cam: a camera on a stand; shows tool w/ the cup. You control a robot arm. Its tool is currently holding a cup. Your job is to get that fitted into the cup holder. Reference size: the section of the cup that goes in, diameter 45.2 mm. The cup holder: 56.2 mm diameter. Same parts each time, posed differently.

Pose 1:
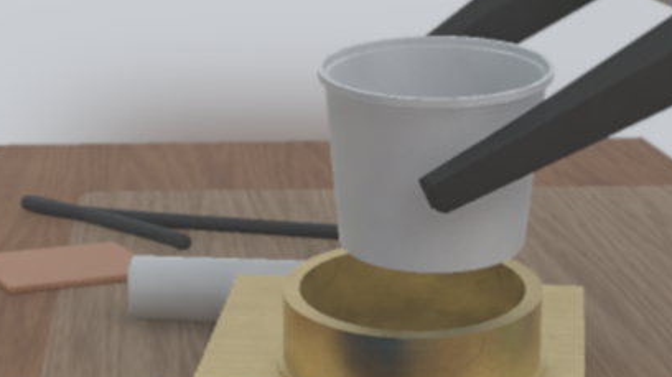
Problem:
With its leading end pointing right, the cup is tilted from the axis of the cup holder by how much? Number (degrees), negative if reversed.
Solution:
0

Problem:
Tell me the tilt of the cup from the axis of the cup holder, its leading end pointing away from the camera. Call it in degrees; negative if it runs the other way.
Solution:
0

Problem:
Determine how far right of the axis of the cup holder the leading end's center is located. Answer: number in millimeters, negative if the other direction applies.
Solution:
4.6

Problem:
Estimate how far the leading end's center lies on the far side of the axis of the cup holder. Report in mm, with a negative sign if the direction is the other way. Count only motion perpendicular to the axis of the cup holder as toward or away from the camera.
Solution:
2.0

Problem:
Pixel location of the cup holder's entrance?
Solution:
(411, 286)

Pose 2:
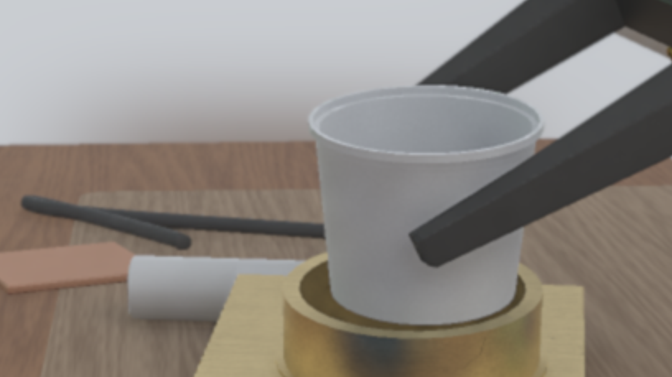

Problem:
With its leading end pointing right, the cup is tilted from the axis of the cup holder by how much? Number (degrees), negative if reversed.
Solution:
0

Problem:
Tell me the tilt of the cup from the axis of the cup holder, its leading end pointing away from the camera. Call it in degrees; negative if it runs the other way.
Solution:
0

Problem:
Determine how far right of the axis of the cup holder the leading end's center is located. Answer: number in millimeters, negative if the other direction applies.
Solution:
2.6

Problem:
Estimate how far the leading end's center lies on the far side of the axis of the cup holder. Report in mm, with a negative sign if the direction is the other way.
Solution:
-1.7

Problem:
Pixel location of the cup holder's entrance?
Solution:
(411, 286)

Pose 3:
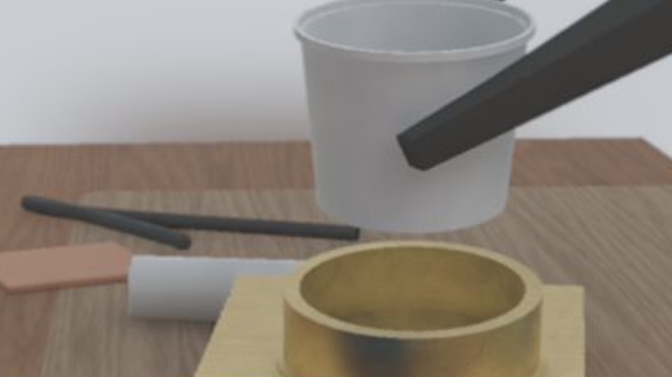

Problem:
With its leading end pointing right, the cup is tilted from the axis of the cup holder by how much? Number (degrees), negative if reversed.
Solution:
0

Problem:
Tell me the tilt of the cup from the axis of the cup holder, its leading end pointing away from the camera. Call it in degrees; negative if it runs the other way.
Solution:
0

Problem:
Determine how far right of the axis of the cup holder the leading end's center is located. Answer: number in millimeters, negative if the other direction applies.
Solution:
-0.5

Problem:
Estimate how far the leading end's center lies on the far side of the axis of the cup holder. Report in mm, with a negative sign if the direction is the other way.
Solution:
-4.8

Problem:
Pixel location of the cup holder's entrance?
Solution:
(411, 286)

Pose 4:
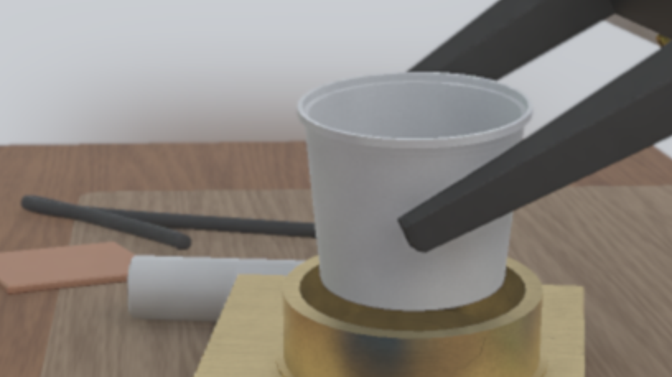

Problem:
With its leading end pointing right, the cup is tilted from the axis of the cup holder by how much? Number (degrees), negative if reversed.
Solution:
0

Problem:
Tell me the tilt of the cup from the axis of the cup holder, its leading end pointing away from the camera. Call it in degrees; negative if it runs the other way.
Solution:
0

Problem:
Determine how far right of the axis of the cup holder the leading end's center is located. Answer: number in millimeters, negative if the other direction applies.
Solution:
0.0

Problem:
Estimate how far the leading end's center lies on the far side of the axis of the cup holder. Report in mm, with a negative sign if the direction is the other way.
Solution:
0.0

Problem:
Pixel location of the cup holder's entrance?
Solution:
(411, 286)

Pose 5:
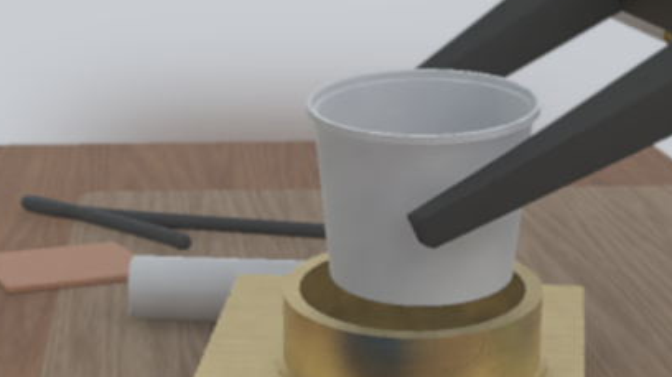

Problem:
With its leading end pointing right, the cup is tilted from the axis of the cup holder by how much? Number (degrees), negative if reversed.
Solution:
0

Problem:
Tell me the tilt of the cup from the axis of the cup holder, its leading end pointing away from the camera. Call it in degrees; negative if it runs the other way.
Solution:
0

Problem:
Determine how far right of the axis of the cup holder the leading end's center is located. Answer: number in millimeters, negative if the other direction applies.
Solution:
2.2

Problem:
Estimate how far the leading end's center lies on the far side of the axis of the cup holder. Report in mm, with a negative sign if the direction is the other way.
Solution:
3.1

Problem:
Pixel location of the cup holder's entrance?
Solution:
(411, 286)

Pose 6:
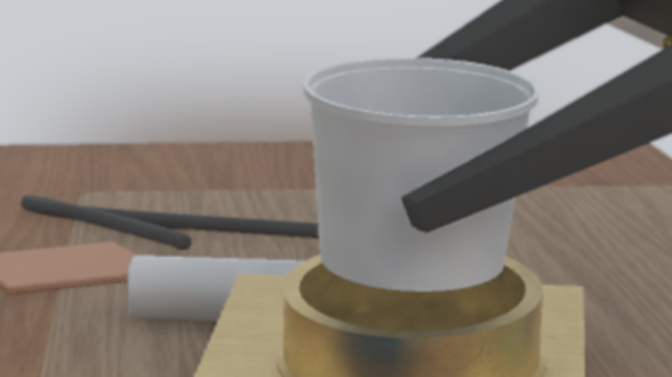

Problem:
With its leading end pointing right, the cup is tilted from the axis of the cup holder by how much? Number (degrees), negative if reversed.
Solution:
-2

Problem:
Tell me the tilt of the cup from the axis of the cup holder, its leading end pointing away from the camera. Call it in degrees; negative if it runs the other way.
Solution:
-2

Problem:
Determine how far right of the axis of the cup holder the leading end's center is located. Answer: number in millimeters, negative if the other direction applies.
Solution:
-0.1

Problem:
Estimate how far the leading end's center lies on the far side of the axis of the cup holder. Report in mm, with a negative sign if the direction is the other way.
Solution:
1.1

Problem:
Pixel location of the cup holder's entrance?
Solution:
(411, 286)

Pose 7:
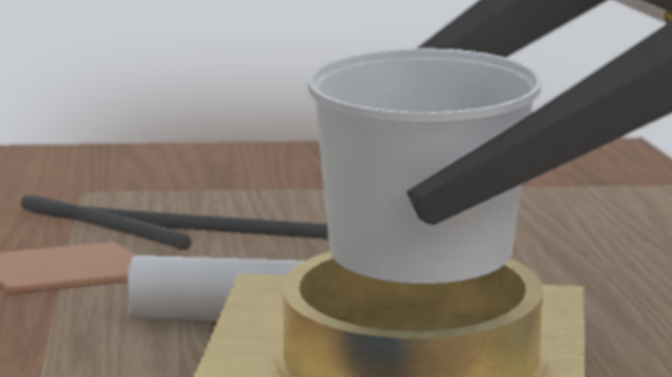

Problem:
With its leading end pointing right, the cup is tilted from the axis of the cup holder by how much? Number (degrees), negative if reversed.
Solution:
0

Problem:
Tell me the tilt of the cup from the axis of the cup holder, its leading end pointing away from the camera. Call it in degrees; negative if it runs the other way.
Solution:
0

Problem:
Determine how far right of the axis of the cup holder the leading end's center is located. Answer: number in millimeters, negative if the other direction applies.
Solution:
2.0

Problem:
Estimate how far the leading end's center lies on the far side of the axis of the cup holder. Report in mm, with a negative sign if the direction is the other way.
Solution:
7.0

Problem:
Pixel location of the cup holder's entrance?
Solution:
(411, 286)

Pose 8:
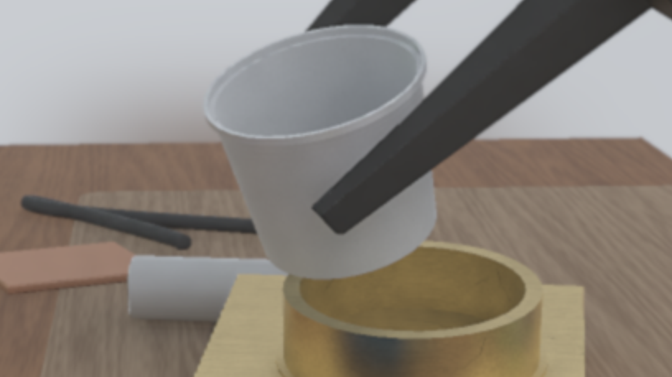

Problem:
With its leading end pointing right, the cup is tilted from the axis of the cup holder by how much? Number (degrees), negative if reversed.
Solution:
12

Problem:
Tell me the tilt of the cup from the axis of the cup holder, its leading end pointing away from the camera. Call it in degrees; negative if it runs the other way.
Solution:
11

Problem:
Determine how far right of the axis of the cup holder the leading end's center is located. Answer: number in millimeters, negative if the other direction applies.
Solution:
-15.7

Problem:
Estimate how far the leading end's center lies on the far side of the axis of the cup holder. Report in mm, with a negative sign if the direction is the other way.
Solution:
21.2

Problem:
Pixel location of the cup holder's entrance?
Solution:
(411, 286)
